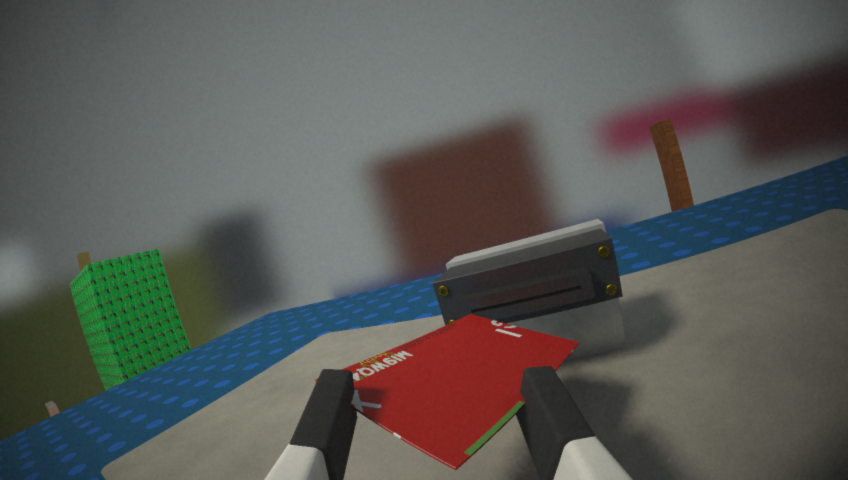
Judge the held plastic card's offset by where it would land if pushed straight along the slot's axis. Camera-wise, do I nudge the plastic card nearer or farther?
nearer

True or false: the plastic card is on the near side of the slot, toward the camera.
False

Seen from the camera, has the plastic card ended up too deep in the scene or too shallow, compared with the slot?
Too deep

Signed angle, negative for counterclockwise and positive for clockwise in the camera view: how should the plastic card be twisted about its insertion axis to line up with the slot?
-19°

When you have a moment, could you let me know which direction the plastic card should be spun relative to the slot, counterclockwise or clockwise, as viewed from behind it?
Counterclockwise

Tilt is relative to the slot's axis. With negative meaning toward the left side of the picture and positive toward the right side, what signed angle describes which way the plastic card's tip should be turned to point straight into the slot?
-21°
